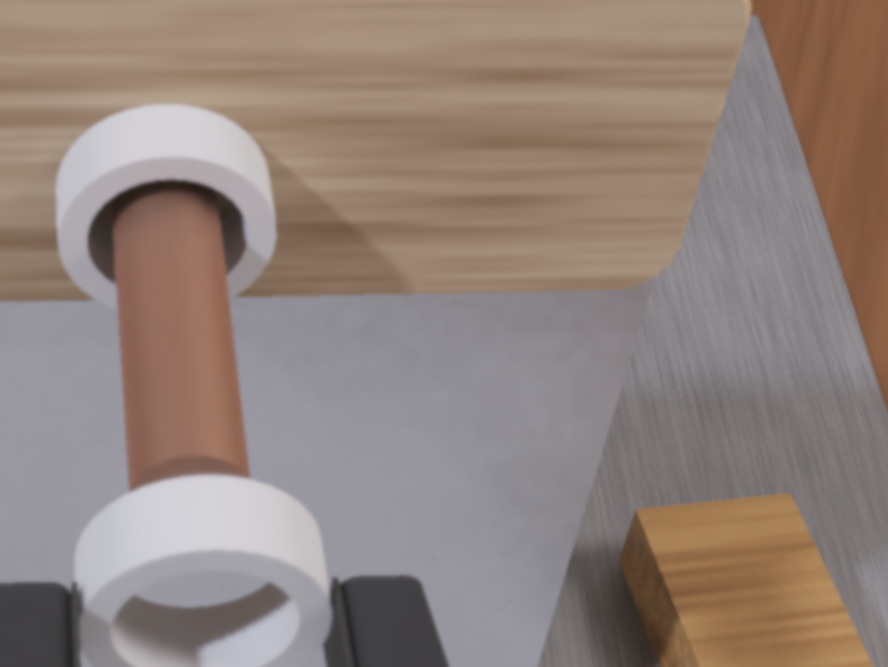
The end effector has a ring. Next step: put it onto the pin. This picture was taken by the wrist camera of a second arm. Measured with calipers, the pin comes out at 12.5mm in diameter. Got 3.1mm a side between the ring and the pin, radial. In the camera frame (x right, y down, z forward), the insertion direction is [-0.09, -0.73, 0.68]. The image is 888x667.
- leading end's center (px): (198, 552)
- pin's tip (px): (190, 495)
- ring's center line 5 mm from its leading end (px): (202, 592)
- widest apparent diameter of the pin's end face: 123 px
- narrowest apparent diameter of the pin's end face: 77 px
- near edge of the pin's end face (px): (187, 456)
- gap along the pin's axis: 3.8 mm
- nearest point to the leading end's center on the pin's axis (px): (193, 524)
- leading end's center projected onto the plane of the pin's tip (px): (195, 523)
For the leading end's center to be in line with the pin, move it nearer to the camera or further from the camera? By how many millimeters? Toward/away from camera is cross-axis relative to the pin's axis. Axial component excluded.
nearer, 4.7 mm
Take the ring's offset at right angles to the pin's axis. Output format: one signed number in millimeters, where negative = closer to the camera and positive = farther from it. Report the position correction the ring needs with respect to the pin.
-4.7
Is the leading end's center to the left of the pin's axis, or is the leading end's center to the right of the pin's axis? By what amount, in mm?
right, 0.3 mm
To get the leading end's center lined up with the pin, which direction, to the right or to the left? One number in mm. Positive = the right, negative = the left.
-0.3
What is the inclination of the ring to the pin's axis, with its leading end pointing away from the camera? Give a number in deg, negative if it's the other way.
0
